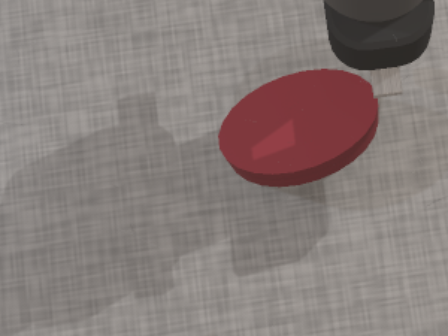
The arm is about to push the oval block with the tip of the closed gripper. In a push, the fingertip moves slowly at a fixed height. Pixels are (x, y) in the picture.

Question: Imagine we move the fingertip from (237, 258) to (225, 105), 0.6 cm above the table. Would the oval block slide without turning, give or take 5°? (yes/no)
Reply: no
